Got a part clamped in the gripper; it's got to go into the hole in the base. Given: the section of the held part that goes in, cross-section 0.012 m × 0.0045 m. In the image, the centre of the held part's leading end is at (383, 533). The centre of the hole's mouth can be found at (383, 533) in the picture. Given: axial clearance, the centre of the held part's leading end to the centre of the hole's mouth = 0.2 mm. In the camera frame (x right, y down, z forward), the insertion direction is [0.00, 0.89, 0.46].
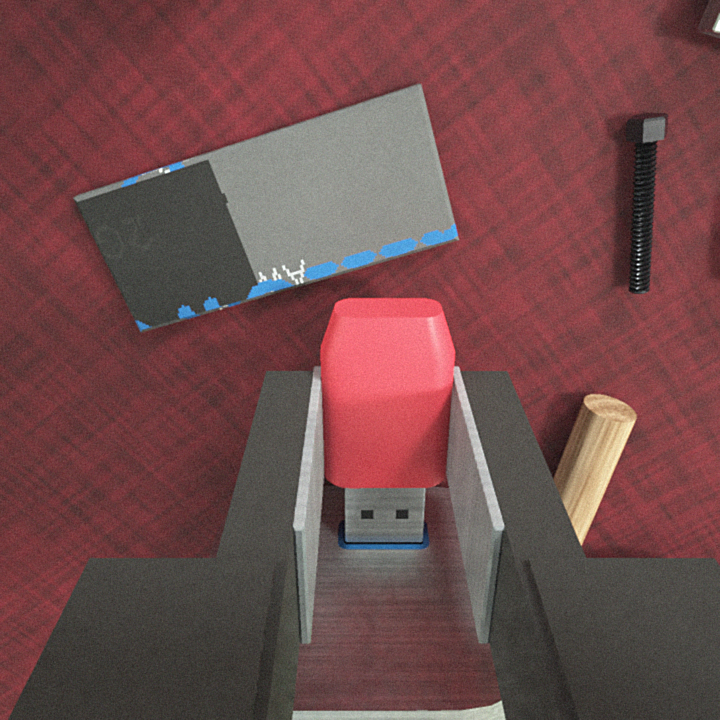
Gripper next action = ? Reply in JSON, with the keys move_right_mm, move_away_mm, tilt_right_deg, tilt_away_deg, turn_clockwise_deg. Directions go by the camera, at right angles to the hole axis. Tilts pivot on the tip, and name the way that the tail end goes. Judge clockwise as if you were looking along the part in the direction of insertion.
{"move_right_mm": -0.1, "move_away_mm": 0.0, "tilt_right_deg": 0, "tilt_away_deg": 0, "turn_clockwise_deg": 0}
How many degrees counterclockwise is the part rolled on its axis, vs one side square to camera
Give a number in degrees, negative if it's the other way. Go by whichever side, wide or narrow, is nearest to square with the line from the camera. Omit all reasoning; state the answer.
+3
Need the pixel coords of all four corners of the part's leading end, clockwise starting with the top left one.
(346, 523), (420, 523), (422, 543), (345, 543)
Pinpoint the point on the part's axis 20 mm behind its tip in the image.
(385, 426)
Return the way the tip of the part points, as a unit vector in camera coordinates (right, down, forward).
[0.00, 0.89, 0.46]
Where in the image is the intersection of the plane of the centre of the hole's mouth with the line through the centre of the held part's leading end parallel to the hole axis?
(383, 533)
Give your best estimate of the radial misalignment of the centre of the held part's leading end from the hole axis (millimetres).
0.1
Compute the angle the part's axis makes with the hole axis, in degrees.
0
